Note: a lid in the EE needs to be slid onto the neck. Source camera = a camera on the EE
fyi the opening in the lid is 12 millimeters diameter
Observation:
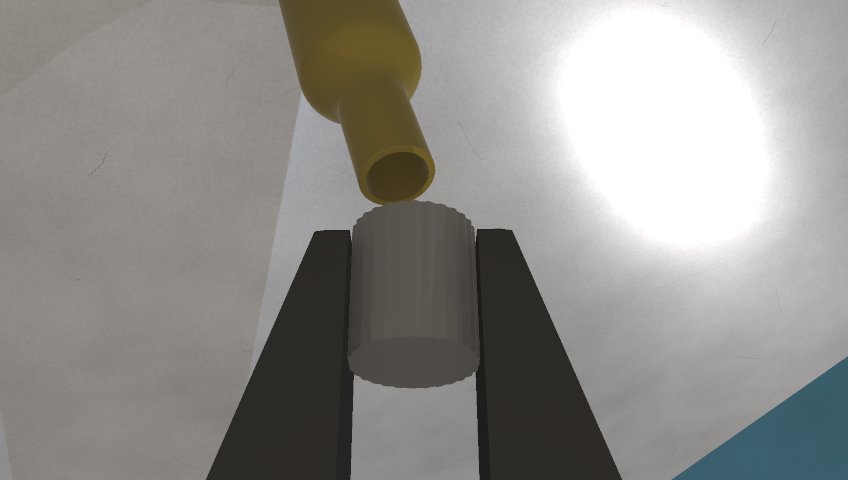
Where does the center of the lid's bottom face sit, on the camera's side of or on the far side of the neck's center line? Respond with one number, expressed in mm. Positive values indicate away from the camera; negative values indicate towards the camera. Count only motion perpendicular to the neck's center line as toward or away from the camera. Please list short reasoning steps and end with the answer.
Leading end at x=413, y=234, neck at x=397, y=177
Gap along the axis ≈ 8.9 mm
Pushed straight on, it lands at x=399, y=193
Its miss has a component of 15.4 px away from the camera
Scale that way ≈ 4.93 px/mm
Offset = 15.4 / 4.93 = 3.1 mm
So: 3.1
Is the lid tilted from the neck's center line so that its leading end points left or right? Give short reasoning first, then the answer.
Leading end at x=413, y=234
10 mm back along its center line: x=413, y=296
If it were straight, that would be at x=431, y=285
The difference has a component of 20.3 px left
At about 7.39 px/mm, that's 20.3 / 7.39 = 2.7 mm
Its back end leans asin(2.7 / 10) = 16° that way, so its leading end points right
So: right
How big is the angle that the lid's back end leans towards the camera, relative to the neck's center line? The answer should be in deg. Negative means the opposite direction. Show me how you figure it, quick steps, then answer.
If it were straight, the lid would be seen about 47° from end-on
It's seen about 58° from end-on
Its back end leans 58 - 47 = 11° away from the camera, so its leading end points towards the camera
So: -11
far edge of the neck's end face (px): x=406, y=203
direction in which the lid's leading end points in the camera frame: [0.00, -0.86, 0.51]
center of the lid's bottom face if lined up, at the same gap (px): x=411, y=218
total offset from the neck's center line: 3.2 mm
